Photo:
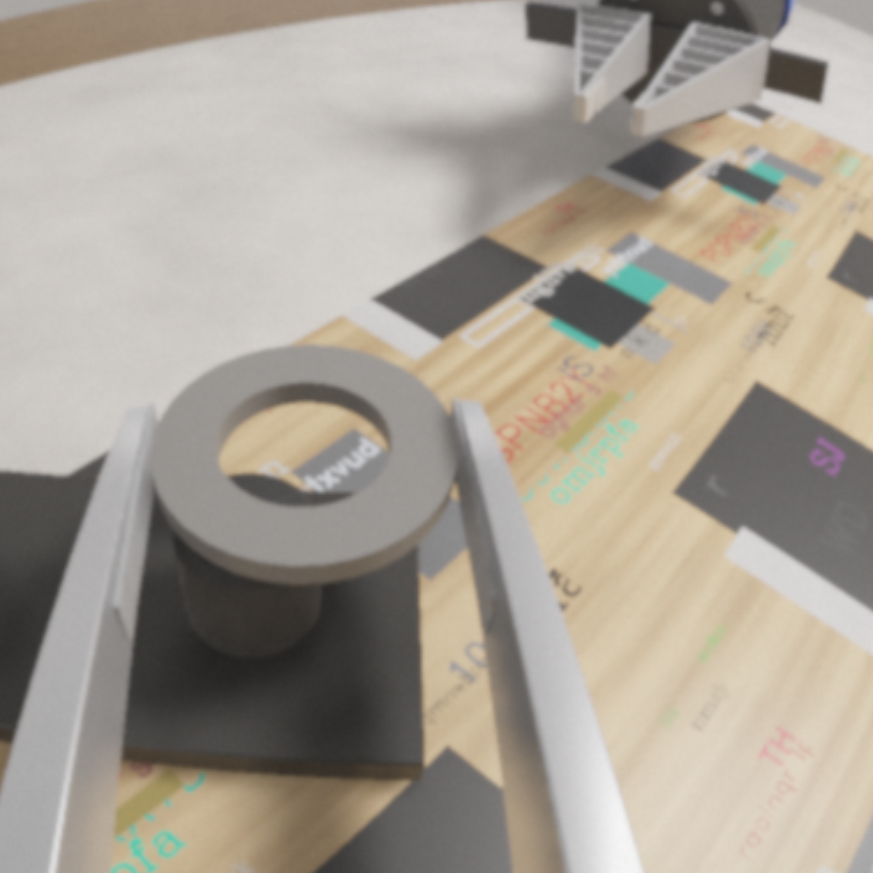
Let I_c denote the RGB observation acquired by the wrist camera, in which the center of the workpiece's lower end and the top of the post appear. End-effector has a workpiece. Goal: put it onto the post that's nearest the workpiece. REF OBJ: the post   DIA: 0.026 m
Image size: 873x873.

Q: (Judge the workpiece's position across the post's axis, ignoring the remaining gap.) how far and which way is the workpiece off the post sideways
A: 10 mm right
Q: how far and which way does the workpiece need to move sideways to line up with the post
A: 10 mm left
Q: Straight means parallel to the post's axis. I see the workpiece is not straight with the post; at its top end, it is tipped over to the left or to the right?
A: It is tipped to the left.
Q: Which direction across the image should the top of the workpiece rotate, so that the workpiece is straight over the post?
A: Right
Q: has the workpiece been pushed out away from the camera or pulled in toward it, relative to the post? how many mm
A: pushed out away from the camera, 7 mm
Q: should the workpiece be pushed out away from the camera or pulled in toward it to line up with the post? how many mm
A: pulled in toward the camera, 7 mm
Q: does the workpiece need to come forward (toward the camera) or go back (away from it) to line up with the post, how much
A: forward, 7 mm
